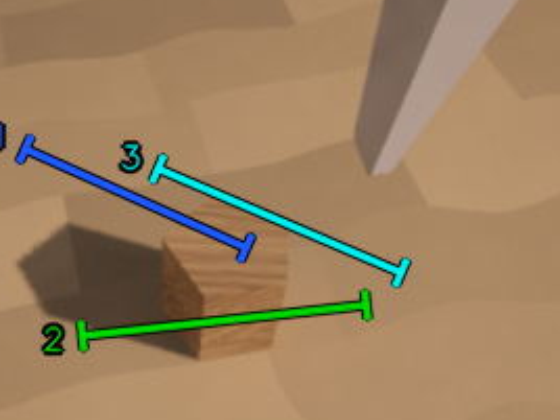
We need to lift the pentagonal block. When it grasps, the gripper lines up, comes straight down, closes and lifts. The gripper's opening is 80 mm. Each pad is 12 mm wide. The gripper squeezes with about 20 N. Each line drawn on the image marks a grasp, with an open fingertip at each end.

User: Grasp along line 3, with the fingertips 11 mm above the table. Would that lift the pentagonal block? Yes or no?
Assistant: No
